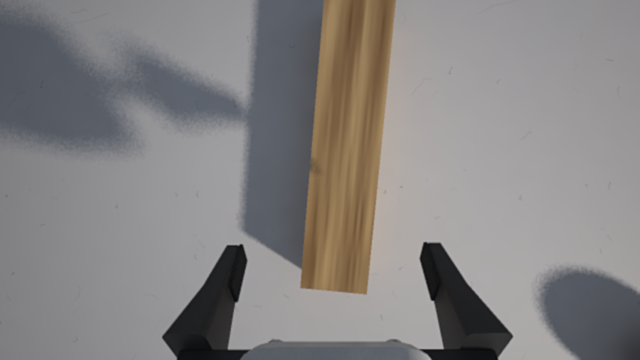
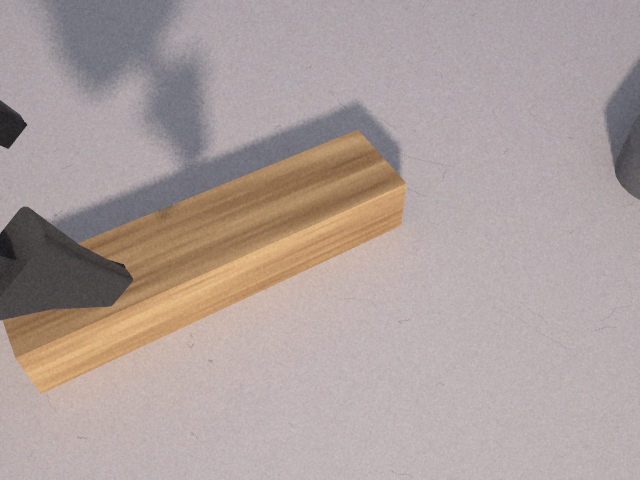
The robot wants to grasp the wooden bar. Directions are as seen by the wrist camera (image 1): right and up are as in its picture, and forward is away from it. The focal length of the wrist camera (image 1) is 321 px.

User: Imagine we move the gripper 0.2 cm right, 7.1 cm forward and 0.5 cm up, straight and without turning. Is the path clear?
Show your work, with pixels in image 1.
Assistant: Path of the gripper's tip: [332, 251] to [331, 219]
Height above the table: 6.7 cm to -0.4 cm
After 6.5 cm, a finger hits the table at [394, 226].
Answer: No

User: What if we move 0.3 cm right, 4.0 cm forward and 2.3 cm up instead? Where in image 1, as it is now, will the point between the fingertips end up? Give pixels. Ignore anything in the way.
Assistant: [334, 195]

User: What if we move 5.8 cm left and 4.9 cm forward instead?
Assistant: [232, 233]

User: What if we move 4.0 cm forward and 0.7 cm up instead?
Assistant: [329, 223]

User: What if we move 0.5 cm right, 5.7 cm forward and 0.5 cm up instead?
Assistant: [336, 222]
